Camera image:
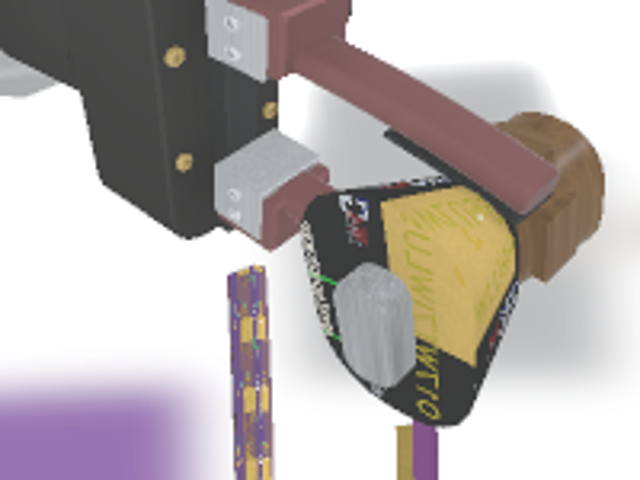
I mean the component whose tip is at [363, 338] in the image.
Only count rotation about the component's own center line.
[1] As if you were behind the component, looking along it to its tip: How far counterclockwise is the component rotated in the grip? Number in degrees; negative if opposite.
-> -19
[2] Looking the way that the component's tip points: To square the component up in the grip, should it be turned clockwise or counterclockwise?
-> Counterclockwise
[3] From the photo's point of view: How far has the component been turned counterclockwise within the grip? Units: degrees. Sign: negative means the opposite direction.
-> +19
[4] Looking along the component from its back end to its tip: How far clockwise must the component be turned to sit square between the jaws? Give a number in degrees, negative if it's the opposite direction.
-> -19
